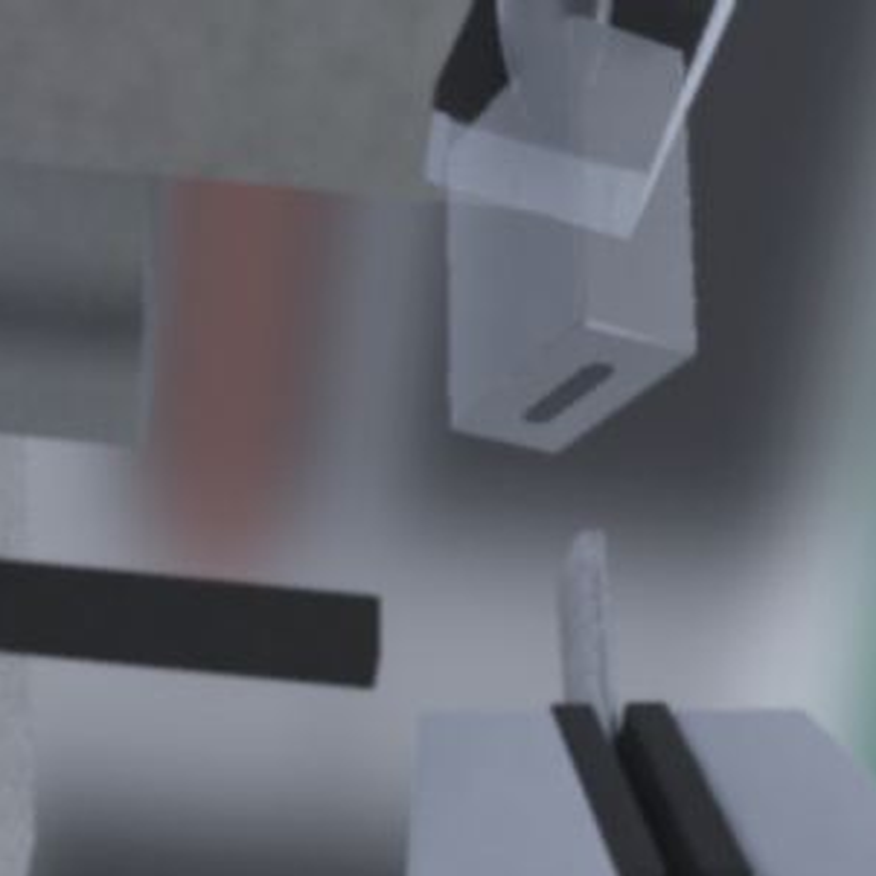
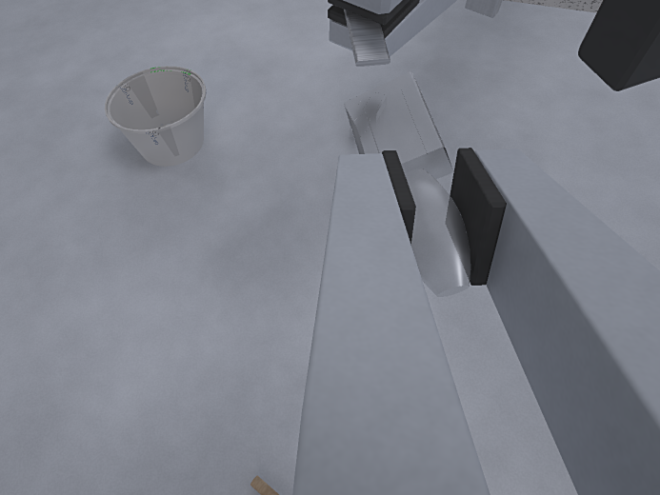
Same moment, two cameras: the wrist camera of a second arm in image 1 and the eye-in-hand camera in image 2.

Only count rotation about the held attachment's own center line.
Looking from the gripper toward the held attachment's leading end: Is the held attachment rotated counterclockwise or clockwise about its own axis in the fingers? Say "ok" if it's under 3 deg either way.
counterclockwise

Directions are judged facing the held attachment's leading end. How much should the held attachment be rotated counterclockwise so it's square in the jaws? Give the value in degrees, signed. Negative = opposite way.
24

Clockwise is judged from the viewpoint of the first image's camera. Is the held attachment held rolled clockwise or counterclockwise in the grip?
clockwise
